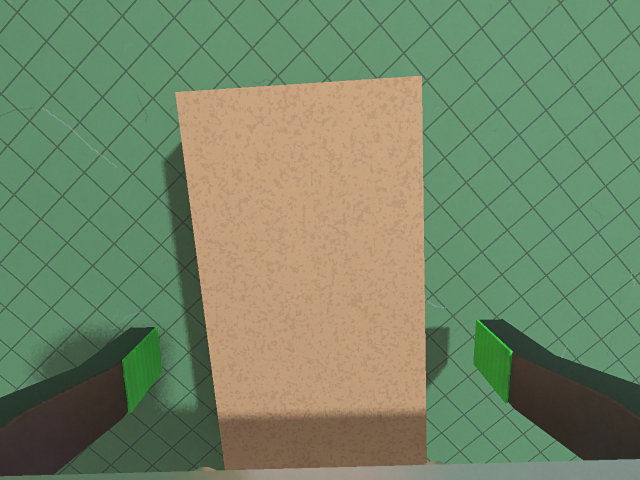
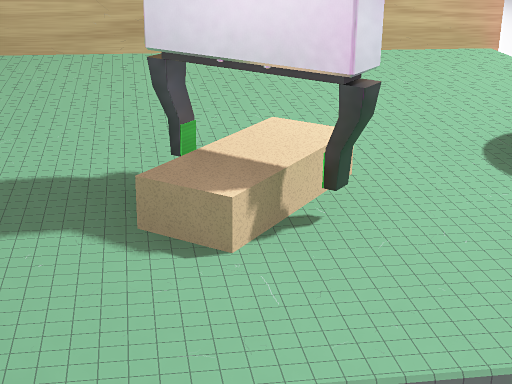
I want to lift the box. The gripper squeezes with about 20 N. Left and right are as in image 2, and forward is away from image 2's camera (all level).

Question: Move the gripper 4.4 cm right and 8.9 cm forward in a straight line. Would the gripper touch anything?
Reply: No.
